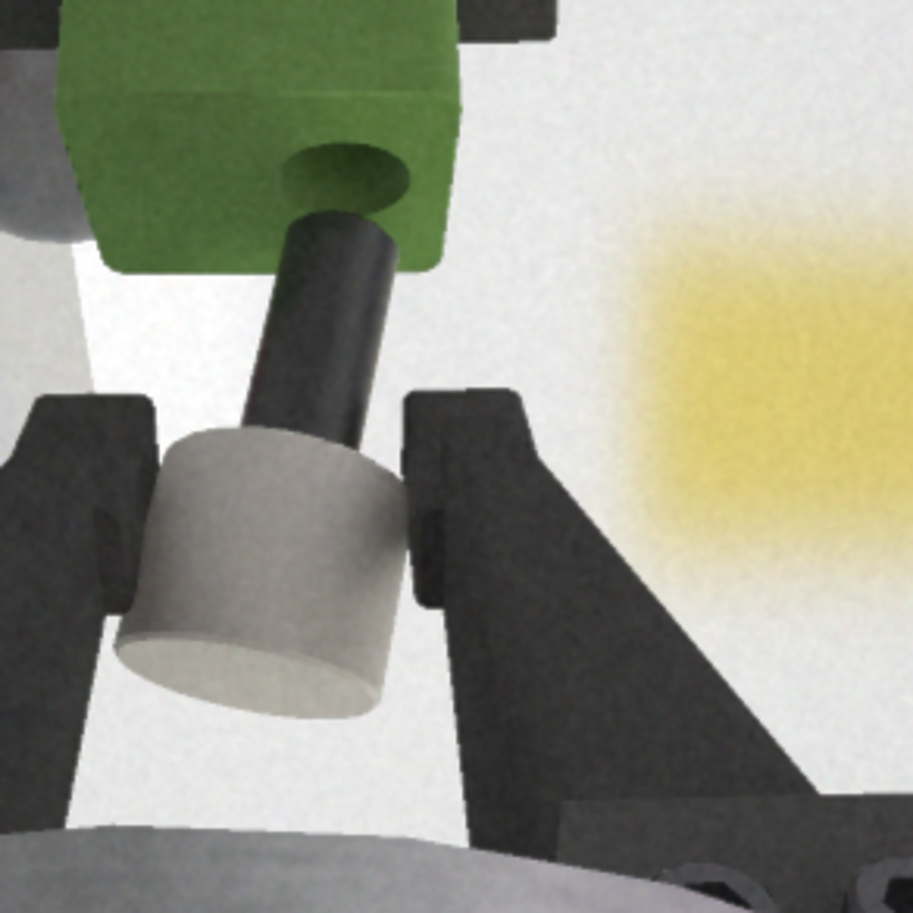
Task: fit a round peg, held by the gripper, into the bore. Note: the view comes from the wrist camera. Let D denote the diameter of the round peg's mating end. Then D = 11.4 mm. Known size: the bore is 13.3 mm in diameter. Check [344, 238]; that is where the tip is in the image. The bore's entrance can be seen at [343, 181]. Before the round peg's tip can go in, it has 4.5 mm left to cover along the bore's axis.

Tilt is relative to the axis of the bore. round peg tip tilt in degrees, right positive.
12
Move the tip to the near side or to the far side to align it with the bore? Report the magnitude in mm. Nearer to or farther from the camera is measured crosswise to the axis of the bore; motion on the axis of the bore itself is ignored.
Near side, 3.1 mm
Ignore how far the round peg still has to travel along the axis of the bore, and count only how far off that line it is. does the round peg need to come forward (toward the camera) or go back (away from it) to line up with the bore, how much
forward, 3.1 mm
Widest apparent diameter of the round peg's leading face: 97 px
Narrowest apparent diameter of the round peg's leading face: 51 px
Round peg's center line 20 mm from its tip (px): [303, 419]
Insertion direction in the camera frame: [-0.03, -0.92, 0.39]
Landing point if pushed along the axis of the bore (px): [343, 198]
